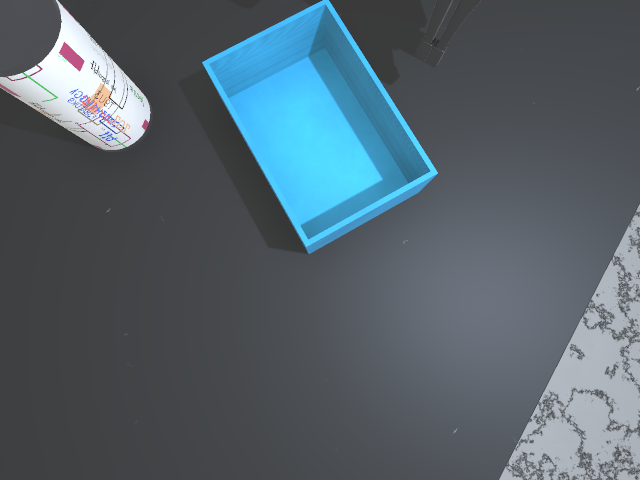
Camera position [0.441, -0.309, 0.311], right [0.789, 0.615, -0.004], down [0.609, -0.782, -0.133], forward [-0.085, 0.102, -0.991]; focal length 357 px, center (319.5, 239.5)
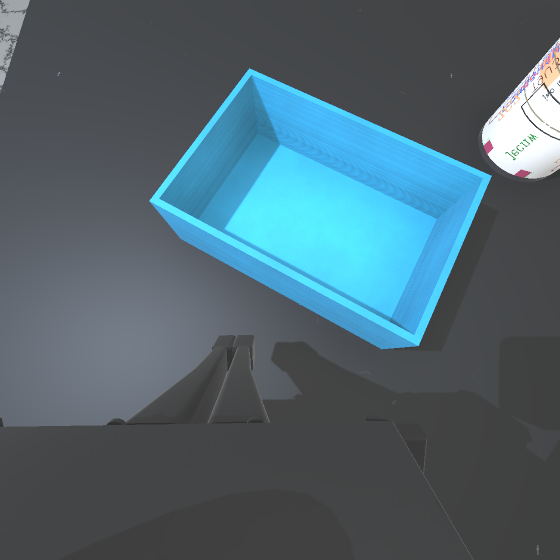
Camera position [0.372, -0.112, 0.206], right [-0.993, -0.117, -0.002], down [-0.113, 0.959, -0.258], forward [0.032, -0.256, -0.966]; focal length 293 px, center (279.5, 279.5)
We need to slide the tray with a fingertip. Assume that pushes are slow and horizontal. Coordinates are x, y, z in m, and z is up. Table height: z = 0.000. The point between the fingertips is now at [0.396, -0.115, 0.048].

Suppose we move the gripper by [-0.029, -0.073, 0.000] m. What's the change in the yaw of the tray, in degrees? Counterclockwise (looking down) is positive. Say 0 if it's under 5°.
0

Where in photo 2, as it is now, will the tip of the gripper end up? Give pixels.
[303, 226]

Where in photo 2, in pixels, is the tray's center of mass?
[315, 216]

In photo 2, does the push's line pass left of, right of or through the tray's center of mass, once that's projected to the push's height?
Through it
